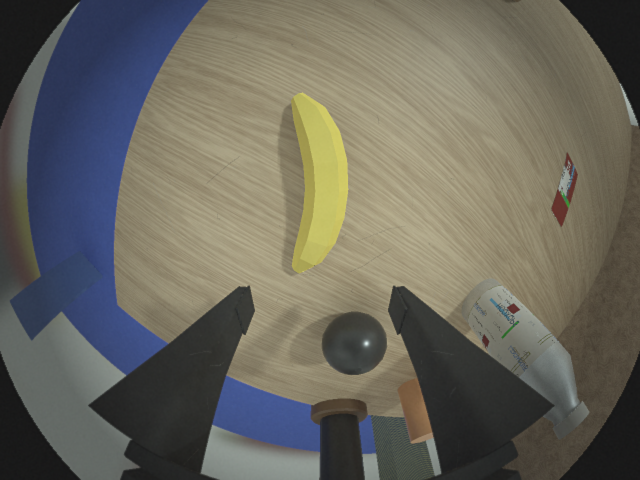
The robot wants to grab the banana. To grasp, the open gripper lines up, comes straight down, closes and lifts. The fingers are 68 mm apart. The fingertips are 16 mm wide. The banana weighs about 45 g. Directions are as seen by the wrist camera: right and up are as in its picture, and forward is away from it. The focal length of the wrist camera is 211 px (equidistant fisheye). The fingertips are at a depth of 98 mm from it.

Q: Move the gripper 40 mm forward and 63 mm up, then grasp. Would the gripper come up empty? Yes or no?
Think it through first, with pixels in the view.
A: Open fingertips: (271, 190) and (371, 190)
Their height above the table: 4 mm
Way in: clear.
The fingers overlap it by 19 mm from their tips.
Width at the pads: 27 mm
Once gripped, the pads press on it head-on.
Weight: about 45 g
Center of mass: (319, 188), 5 mm horizontally from the middle of where it's gripped
The pads can hold that.
Answer: No

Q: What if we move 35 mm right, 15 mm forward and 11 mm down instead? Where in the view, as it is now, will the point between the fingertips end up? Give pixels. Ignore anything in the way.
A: (382, 309)

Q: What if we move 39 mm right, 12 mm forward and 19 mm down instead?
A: (389, 323)

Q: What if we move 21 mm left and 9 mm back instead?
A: (274, 305)

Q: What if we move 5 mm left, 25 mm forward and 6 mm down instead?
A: (312, 299)
